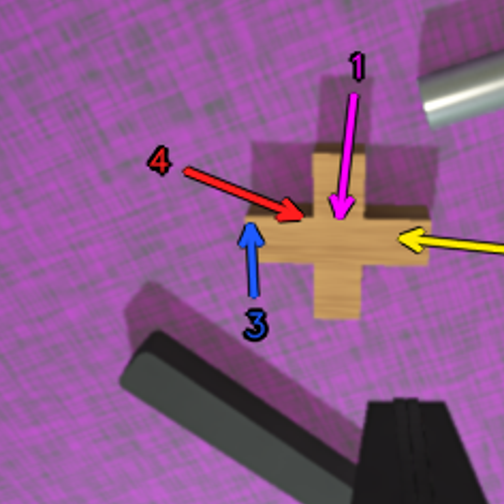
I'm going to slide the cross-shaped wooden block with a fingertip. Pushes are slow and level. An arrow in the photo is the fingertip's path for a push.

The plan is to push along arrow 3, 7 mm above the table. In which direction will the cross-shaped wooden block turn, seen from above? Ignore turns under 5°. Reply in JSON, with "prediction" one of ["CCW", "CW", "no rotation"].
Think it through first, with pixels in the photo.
The push goes from [253, 294] to [250, 226].
In the photo, it goes mostly up.
The center of mass is at [338, 233].
The push's line passes left of the center of mass.
Pushing up, left of the center of mass, turns it clockwise.
Answer: {"prediction": "CW"}
